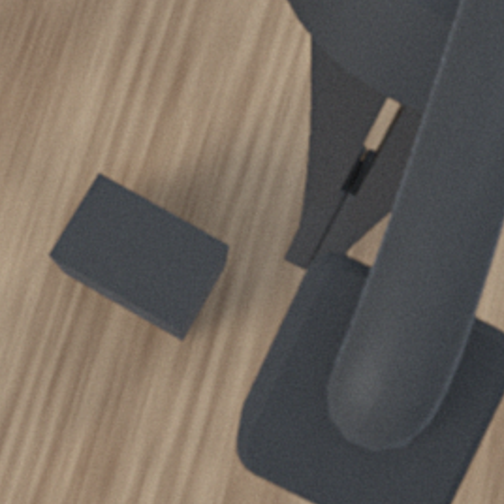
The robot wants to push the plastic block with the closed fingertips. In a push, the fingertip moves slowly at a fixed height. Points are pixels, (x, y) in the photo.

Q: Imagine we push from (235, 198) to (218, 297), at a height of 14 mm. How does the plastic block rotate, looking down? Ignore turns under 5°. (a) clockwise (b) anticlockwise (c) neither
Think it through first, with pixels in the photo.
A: In the photo, it goes mostly down.
The center of mass is at (142, 260). Projected to the push's height, it's at (143, 264).
The push's line passes right of the center of mass.
Pushing down, right of the center of mass, turns it clockwise.
Answer: a
